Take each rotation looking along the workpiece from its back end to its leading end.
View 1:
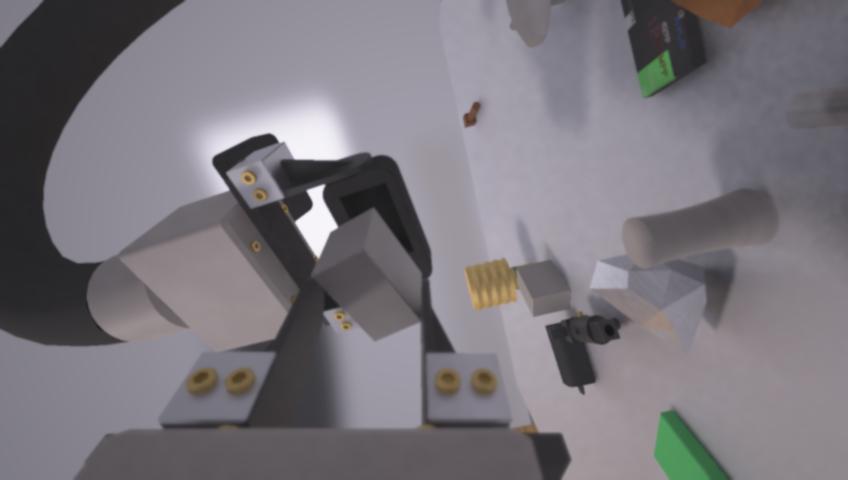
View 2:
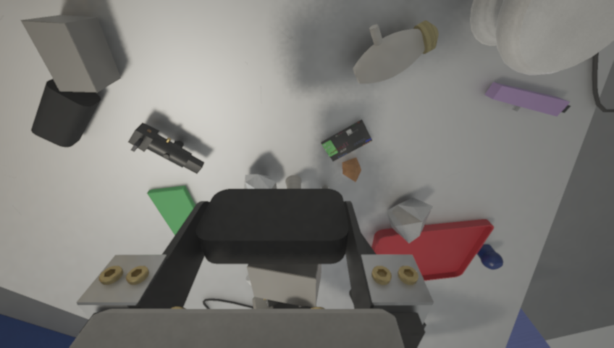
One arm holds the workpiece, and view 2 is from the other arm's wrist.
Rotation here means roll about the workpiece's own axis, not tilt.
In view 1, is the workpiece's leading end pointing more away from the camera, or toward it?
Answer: away
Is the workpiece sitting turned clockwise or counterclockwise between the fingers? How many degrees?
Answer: counterclockwise, 32°
